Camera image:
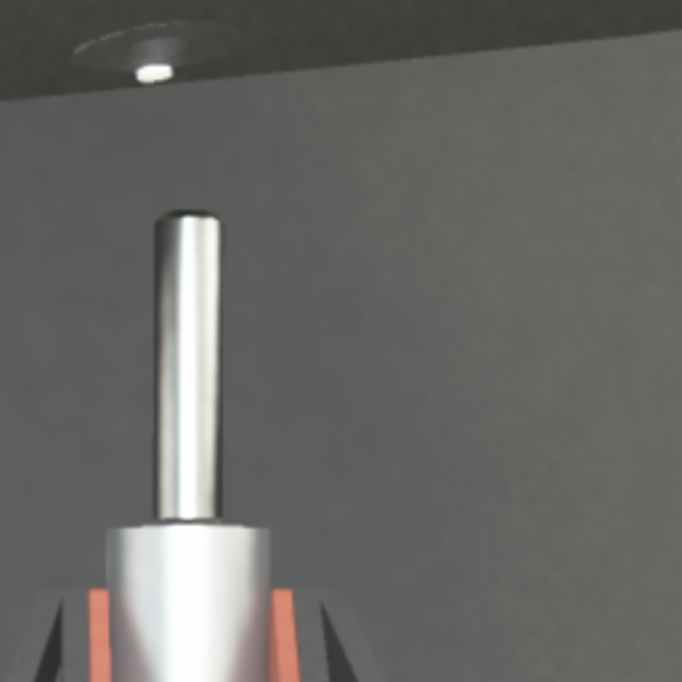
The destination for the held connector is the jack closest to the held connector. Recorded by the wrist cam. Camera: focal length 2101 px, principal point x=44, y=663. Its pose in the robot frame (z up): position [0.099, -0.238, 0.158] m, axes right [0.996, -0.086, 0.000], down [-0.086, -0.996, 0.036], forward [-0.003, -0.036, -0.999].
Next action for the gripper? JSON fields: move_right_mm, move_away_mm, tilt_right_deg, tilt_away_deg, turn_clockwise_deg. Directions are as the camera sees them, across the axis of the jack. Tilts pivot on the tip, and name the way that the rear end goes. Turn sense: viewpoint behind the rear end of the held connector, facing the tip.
{"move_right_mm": -0.8, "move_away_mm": -0.4, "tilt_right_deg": 6, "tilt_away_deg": 1, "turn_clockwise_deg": 0}
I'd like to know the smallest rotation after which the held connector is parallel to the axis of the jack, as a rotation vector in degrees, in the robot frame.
[0, 0, 6]
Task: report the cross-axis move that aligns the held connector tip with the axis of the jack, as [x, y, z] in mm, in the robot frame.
[-0.8, 0.0, 0.3]
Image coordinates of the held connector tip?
x=188, y=213
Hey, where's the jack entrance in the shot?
x=158, y=47
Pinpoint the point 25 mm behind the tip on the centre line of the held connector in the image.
x=187, y=651
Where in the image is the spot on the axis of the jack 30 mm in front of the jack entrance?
x=210, y=573
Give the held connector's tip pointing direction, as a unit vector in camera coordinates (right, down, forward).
[0.00, -1.00, -0.03]
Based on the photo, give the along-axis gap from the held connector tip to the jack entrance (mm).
9 mm
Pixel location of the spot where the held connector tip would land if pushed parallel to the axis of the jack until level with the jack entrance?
x=172, y=47
